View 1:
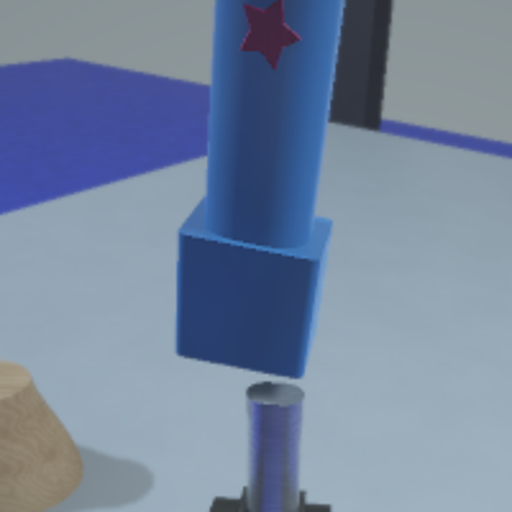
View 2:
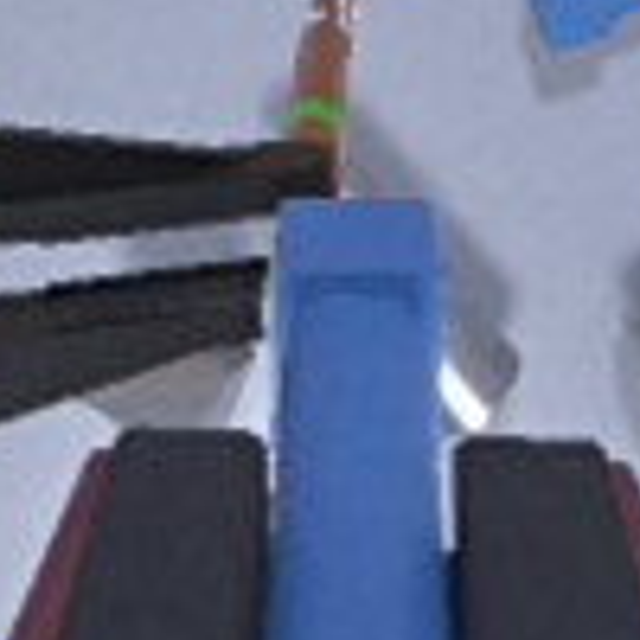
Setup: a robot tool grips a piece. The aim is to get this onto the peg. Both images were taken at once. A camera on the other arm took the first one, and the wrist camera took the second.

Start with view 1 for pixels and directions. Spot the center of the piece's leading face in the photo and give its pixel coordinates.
[248, 343]
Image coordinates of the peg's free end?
[275, 393]
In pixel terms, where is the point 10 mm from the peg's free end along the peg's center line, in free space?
[277, 309]
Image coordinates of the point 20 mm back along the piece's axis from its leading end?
[265, 160]
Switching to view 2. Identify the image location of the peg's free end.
[292, 319]
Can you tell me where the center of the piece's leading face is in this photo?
[356, 284]
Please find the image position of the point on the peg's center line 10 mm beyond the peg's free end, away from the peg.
[286, 370]
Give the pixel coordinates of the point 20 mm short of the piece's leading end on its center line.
[356, 415]
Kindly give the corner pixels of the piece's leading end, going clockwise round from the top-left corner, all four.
[279, 195], [435, 198], [433, 372], [277, 369]
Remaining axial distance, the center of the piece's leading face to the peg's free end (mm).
3 mm
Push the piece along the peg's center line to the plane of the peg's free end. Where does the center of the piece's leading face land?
[356, 271]
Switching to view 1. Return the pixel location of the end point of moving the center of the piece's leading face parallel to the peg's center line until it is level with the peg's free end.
[248, 366]
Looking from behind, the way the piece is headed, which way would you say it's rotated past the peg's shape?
Clockwise.
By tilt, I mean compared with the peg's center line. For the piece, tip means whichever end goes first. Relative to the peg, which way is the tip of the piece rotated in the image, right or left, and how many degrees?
Left, 5 degrees
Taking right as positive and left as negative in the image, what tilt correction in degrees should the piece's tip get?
5°
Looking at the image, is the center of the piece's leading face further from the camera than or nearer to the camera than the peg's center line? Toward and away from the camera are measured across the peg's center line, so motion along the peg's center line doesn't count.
Further
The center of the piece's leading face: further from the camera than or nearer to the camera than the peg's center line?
Further
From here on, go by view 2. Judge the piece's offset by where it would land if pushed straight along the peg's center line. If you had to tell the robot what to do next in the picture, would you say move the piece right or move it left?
I'd say move it left.
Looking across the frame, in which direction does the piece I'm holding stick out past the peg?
To the right.
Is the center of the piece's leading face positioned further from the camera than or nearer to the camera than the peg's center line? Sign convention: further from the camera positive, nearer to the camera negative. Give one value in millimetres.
-4
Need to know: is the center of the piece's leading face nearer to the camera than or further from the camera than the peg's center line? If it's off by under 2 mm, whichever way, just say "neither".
Nearer
